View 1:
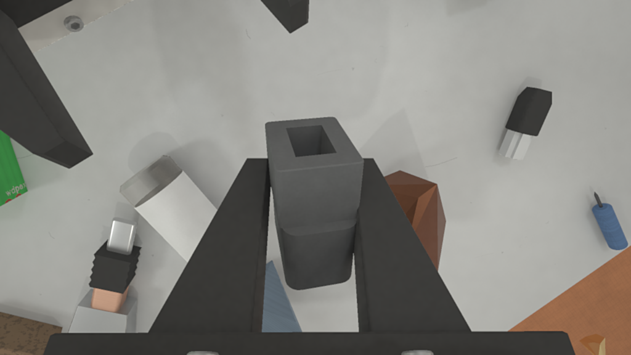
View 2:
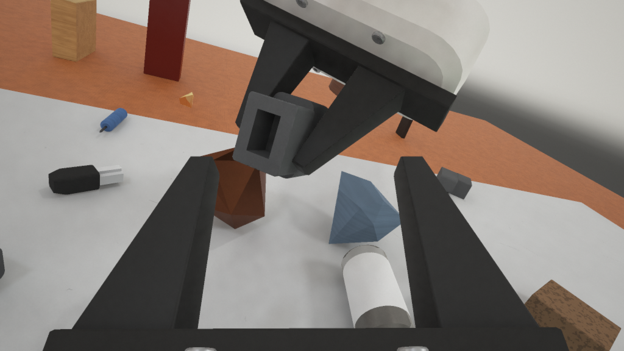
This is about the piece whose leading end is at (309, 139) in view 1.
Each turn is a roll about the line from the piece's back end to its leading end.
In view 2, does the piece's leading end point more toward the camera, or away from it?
toward

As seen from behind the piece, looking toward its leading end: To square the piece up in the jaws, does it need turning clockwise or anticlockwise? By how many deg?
12° anticlockwise
